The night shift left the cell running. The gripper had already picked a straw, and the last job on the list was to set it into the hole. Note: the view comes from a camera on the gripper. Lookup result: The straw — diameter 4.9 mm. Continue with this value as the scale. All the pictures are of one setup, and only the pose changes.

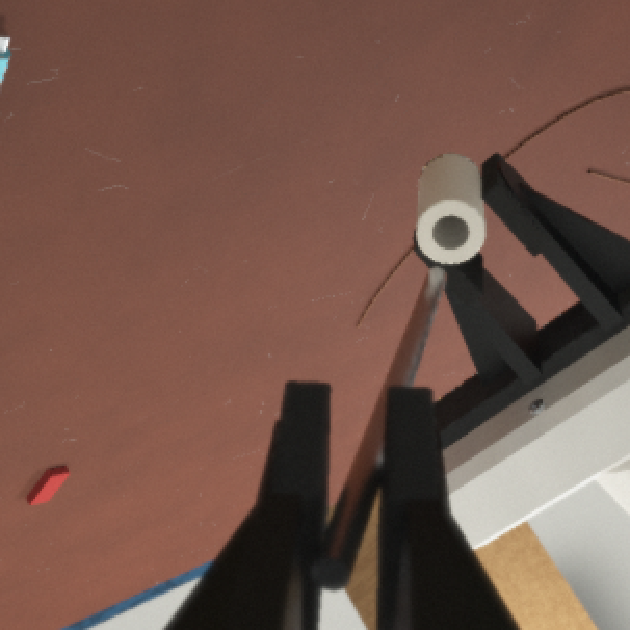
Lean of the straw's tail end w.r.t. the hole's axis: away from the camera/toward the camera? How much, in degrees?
10° toward
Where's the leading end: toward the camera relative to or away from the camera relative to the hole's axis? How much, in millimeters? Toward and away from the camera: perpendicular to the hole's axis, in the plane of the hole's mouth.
3 mm away
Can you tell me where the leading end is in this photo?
(436, 277)
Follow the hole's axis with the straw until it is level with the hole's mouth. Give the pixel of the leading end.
(437, 242)
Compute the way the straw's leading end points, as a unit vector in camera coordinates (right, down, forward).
[0.18, -0.40, 0.90]
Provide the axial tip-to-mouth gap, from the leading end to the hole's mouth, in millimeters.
19

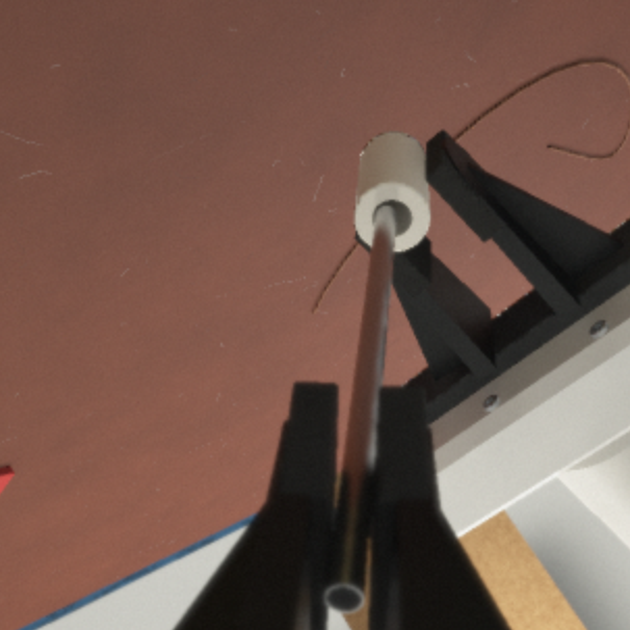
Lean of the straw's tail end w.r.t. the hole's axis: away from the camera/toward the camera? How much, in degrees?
2° toward
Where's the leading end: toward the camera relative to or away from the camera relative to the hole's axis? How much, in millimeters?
1 mm toward
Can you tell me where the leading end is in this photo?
(386, 215)
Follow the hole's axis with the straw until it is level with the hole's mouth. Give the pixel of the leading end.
(386, 215)
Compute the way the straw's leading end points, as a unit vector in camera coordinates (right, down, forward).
[0.06, -0.55, 0.84]
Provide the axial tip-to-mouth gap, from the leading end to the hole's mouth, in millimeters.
0

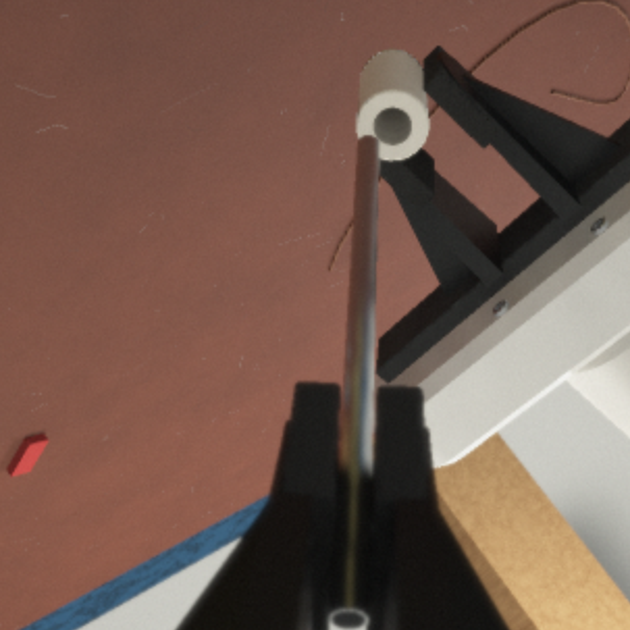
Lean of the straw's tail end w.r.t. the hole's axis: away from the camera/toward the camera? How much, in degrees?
8° away
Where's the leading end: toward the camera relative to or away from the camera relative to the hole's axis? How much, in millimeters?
4 mm toward
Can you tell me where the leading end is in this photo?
(368, 145)
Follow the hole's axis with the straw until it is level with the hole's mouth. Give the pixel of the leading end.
(370, 110)
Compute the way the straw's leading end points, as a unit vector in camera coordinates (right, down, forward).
[0.02, -0.69, 0.72]
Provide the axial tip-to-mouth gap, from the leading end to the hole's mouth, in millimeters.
21

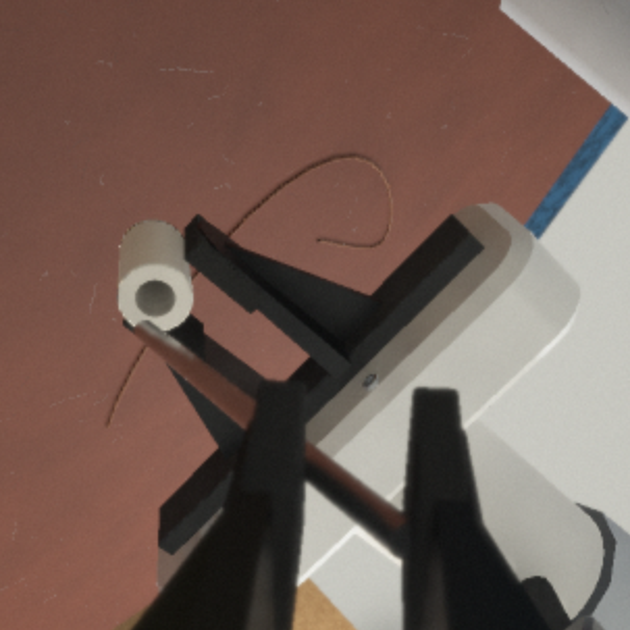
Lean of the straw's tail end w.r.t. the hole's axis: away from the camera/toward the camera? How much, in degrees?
11° toward
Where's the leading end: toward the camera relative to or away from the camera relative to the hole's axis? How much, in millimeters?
5 mm away
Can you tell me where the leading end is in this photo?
(144, 330)
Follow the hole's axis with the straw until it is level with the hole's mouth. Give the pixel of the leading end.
(144, 316)
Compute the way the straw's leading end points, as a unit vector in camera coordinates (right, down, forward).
[-0.47, -0.26, 0.84]
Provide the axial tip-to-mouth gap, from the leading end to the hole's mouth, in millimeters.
8

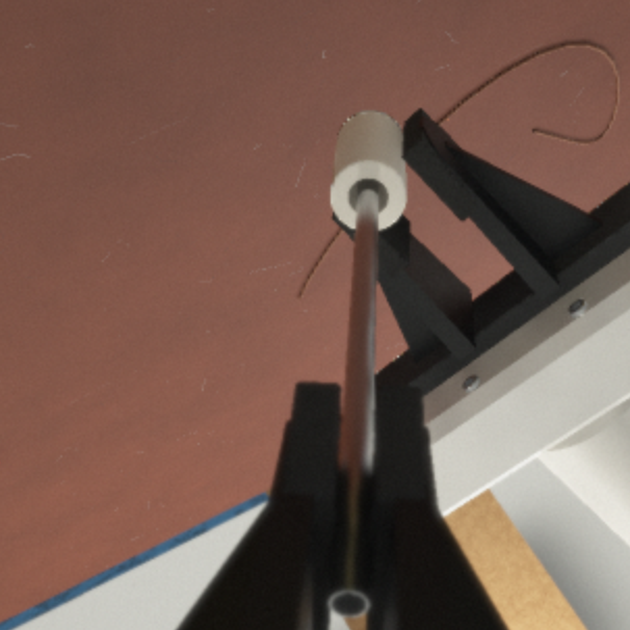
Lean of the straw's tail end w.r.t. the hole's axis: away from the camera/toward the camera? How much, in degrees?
0°
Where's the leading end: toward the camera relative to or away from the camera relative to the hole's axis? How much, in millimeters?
0 mm
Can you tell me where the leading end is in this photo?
(368, 199)
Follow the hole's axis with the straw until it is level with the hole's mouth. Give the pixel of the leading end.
(368, 197)
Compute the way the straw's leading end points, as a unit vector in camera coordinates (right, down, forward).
[0.02, -0.58, 0.81]
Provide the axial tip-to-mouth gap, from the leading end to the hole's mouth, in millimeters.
1
